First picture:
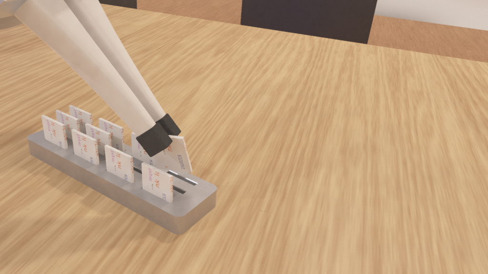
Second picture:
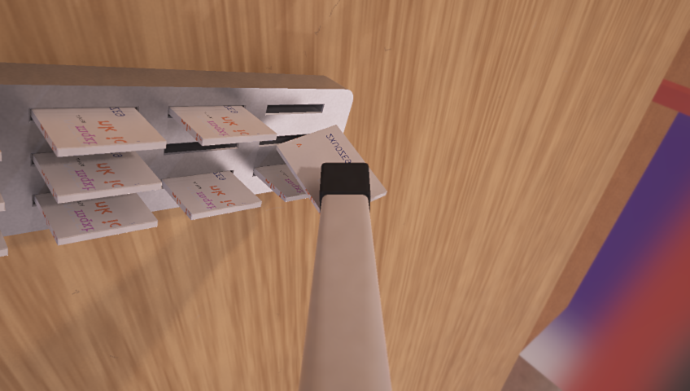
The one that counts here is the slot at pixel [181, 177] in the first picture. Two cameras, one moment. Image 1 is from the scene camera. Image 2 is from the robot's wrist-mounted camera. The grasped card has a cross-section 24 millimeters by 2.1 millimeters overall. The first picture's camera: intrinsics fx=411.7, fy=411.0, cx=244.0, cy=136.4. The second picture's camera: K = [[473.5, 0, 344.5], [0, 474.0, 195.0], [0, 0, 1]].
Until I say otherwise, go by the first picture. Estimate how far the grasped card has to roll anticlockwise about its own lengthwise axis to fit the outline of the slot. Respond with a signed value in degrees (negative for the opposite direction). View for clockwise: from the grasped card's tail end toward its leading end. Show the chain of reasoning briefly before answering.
Across its leading end, its midline runs from (158, 167) to (192, 171)
Matched to the slot, that would run from (161, 163) to (189, 176)
So it's rolled about 19° anticlockwise
Answer: -19
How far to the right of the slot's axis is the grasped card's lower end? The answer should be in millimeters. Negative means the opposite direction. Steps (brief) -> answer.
Leading end at (175, 169), slot at (181, 177)
Gap along the axis ≈ 9.4 mm
Pushed straight in, it lands at (175, 181)
Its miss has a component of 6.4 px to the left
Scale that way ≈ 1.48 px/mm
Offset = 6.4 / 1.48 = 4.3 mm
Answer: -4.3
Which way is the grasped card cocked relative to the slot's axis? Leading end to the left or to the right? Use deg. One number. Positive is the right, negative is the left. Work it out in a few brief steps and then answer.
Leading end at (175, 169)
20 mm back along its center line: (168, 149)
If it were straight, that would be at (175, 143)
The difference has a component of 6.2 px to the left
At about 1.59 px/mm, that's 6.2 / 1.59 = 3.9 mm
Its tail end leans asin(3.9 / 20) = 11° that way, so its leading end points to the right
Answer: 11
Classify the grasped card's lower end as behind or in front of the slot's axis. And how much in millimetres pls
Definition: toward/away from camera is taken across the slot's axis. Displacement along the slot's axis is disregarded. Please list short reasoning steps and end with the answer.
The first picture: leading end at (175, 169), slot at (181, 177)
The second picture: leading end at (306, 136), slot at (296, 109)
Let g be the gap along the axis, d the offset away from the first picture's camera, and s the offset to the right in the first picture
s ≈ -4.3 mm
In the first picture it looks 5.4 mm out along the axis: 0.82 g + 0.57 d + 0.01 s = 5.4
In the second picture it looks 8.1 mm out along the axis: 0.71 g - 0.66 d + 0.27 s = 8.1
Solving: g = 9.4 mm, d = -3.9 mm
Answer: in front, 3.9 mm
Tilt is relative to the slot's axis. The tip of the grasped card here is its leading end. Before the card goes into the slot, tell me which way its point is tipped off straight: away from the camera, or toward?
Away
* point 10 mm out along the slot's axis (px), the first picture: (181, 165)
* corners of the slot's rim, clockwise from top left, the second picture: (268, 105), (323, 104), (321, 112), (266, 113)
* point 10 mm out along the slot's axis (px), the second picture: (313, 121)
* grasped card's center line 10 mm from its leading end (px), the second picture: (321, 157)
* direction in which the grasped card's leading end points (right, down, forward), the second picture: [-0.54, -0.75, 0.38]
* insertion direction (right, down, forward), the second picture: [-0.65, -0.51, 0.56]
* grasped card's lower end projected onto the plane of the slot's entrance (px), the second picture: (291, 124)
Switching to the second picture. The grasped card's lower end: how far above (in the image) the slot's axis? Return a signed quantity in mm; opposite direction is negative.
-5.5
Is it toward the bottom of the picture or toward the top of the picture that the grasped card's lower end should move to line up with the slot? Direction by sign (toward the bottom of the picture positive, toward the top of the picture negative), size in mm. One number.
-5.5
